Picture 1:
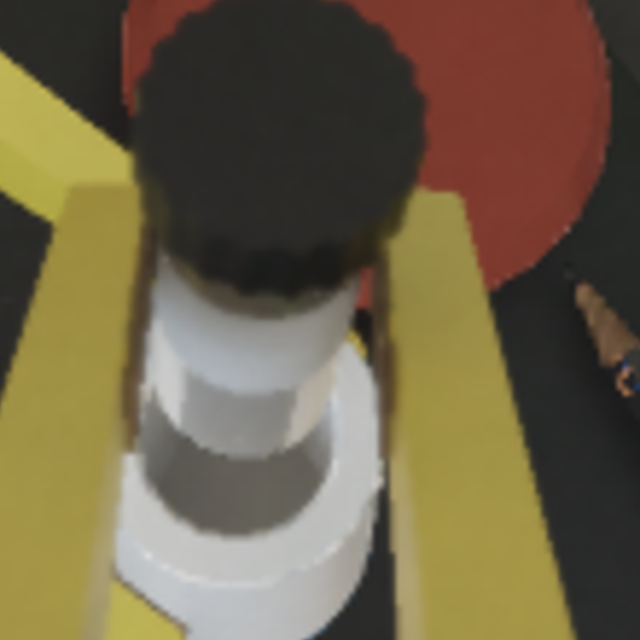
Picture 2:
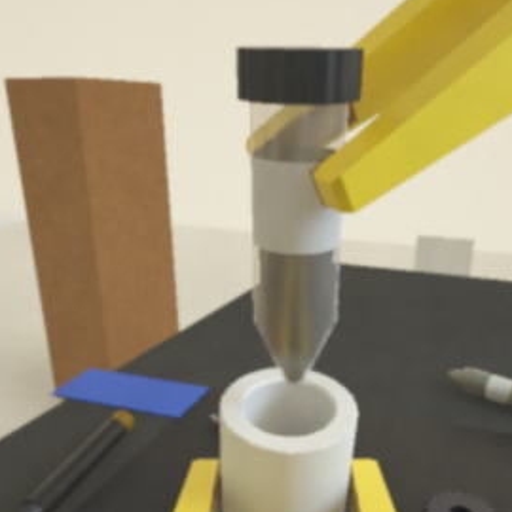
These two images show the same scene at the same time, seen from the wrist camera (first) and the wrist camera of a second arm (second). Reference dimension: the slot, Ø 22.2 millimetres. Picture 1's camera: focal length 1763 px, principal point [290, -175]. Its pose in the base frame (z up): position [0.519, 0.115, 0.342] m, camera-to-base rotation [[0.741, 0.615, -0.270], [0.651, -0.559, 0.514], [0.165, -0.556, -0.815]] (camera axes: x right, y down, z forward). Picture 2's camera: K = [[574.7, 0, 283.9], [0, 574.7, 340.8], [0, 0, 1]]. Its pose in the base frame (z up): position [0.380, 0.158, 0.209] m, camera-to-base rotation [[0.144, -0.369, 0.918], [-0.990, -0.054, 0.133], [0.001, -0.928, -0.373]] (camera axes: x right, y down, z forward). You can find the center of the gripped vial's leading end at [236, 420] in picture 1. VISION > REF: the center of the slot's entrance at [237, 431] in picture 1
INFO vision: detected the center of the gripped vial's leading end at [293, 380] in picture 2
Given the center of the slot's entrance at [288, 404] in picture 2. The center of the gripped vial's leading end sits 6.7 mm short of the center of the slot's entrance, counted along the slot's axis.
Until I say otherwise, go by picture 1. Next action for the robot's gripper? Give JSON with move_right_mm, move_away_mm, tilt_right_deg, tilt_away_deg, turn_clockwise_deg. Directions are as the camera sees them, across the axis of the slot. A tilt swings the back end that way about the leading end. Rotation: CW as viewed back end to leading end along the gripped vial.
{"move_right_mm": 0.1, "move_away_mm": 1.1, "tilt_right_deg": -4, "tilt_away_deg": 0, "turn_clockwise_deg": 0}
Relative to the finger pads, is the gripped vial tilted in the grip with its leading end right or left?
left
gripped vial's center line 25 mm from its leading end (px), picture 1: [249, 334]
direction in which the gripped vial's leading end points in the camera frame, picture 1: [-0.07, 0.60, 0.79]
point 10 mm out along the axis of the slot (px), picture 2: [290, 370]
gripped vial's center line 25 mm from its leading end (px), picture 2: [295, 282]
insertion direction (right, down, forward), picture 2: [-0.04, 0.86, 0.51]
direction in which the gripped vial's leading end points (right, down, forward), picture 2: [-0.01, 0.88, 0.47]
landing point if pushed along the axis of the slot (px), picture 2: [292, 403]
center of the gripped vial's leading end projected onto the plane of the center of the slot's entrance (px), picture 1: [237, 441]
